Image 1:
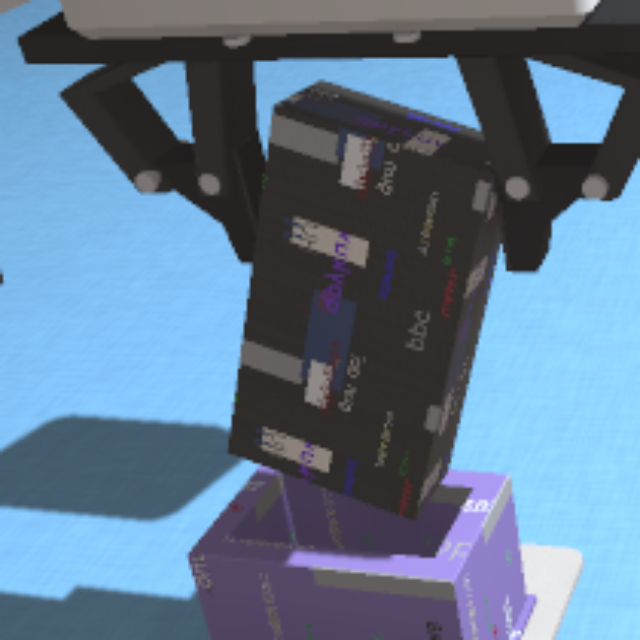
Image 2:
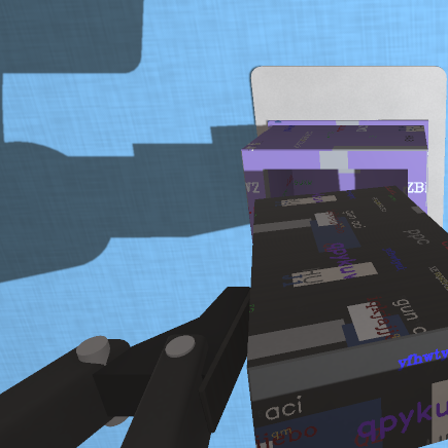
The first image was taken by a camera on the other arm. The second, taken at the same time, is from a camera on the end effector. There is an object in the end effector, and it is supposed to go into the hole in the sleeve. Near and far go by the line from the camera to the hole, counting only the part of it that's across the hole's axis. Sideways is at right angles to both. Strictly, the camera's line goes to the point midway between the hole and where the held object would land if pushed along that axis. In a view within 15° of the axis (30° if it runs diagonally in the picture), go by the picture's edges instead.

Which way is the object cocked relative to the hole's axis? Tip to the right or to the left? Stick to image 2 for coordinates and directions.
left

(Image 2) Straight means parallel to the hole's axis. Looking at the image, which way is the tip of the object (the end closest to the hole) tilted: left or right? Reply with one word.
left

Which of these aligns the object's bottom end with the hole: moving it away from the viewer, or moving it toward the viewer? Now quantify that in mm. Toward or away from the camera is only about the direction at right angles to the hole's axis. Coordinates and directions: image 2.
1 mm toward

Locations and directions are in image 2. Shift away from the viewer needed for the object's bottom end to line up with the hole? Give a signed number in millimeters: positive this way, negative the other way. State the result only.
-1

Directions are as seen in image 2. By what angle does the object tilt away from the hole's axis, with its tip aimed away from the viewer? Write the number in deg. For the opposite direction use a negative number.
11.3

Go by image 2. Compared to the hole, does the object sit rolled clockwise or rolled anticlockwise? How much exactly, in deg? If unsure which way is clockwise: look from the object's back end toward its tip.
0.0°
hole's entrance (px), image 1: (352, 512)
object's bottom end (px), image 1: (339, 463)
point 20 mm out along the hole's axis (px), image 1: (338, 440)
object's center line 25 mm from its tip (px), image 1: (356, 371)
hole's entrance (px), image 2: (337, 204)
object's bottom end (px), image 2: (330, 223)
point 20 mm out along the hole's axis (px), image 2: (327, 229)
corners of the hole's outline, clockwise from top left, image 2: (262, 169), (407, 168), (407, 238), (270, 238)
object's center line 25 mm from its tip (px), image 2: (342, 252)
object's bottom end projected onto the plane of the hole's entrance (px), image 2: (336, 206)
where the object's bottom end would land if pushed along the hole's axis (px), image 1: (350, 514)

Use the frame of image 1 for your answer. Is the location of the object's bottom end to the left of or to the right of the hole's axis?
left

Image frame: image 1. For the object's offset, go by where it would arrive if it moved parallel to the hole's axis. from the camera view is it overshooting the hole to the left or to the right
to the left

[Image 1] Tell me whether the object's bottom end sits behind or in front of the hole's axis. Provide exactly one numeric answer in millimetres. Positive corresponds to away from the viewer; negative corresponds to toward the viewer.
0
